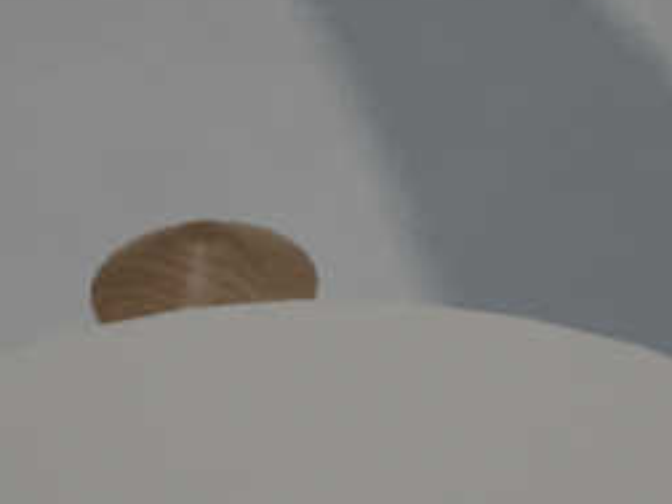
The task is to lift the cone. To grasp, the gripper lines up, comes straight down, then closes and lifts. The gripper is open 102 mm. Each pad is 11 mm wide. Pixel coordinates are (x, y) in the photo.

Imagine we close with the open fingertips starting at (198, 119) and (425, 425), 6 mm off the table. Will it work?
No.
